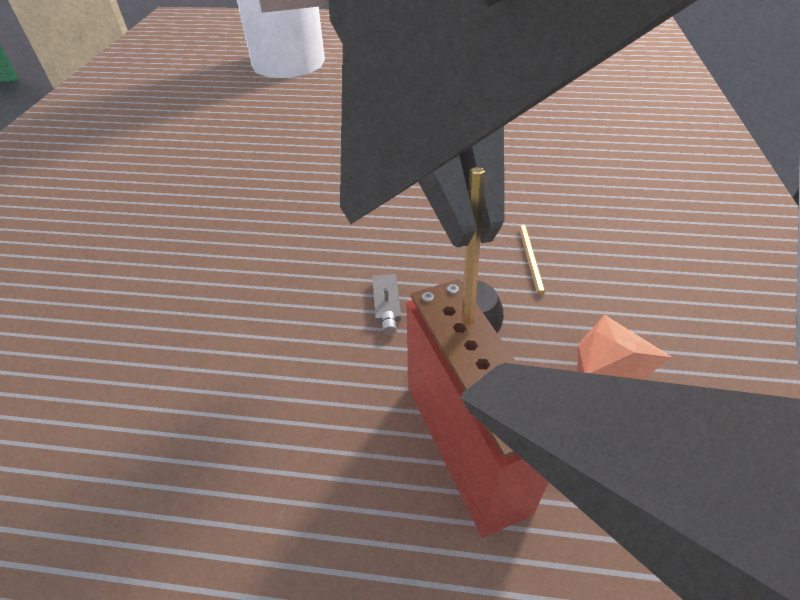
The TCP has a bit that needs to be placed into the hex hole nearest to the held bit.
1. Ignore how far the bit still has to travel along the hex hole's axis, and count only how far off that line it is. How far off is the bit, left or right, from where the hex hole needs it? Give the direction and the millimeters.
3 mm right
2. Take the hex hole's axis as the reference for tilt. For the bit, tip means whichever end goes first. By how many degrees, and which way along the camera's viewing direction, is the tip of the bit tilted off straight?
10.4° toward the camera
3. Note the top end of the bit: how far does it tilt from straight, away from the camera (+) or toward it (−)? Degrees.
10.4°
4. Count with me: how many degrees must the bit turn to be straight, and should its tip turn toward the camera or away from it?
10.4 degrees, away from the camera.
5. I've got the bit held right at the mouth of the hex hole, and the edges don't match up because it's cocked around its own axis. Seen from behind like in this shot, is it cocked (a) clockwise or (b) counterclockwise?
a
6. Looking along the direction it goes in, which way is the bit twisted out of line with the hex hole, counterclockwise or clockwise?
It's twisted 8.9° clockwise out of line.
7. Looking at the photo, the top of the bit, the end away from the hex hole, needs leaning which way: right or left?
right
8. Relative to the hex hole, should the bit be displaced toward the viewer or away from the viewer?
Toward the viewer
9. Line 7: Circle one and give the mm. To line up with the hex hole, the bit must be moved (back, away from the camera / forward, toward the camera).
Forward, toward the camera, 1 mm
